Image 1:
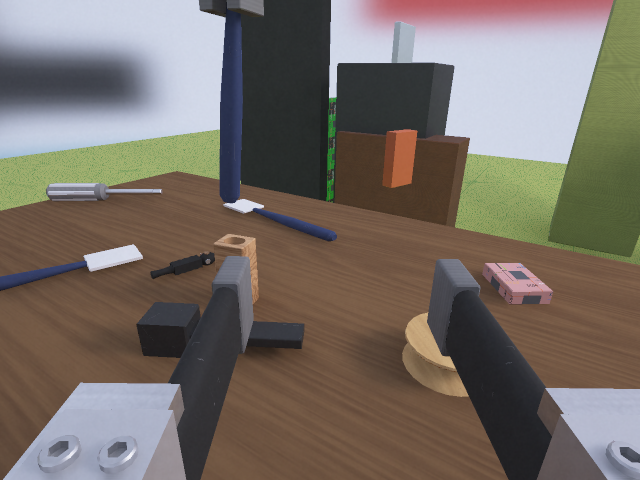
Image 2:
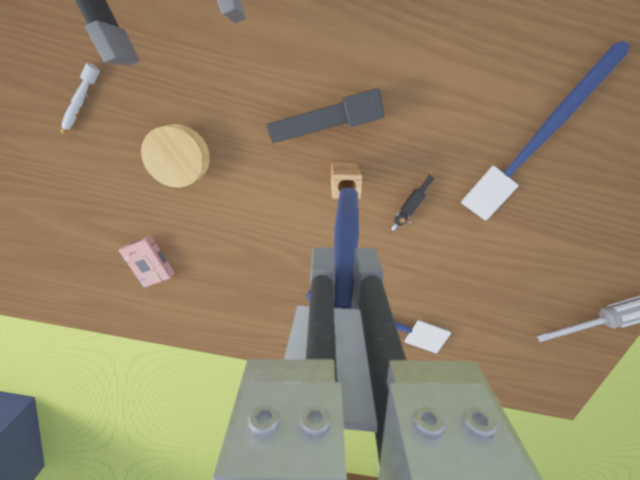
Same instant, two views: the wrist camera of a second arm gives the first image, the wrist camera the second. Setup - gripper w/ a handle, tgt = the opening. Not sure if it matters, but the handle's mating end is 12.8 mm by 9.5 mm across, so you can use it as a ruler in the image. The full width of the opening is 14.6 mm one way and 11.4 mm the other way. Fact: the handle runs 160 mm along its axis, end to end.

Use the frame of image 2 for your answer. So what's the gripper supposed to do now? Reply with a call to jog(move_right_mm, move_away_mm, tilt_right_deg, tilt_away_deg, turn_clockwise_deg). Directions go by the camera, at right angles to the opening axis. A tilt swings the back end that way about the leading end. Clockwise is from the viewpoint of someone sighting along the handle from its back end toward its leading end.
jog(-0.1, 3.5, 6, -2, 0)
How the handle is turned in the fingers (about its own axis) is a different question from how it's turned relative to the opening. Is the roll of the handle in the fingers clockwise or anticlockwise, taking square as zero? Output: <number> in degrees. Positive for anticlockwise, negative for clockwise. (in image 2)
0
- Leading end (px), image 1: [229, 201]
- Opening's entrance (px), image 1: [234, 240]
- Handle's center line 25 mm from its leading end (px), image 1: [230, 161]
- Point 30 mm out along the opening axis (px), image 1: [230, 197]
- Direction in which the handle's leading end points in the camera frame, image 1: [-0.11, 0.92, 0.38]
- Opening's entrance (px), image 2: [347, 187]
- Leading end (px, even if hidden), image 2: [348, 192]
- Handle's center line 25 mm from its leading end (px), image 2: [348, 206]
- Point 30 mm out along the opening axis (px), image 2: [350, 198]
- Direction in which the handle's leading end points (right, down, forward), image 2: [0.09, -0.44, 0.90]
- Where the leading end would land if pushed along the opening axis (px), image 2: [346, 182]
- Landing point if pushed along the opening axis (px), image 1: [232, 242]
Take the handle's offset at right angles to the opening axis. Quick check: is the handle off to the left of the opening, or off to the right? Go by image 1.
It's off to the left.
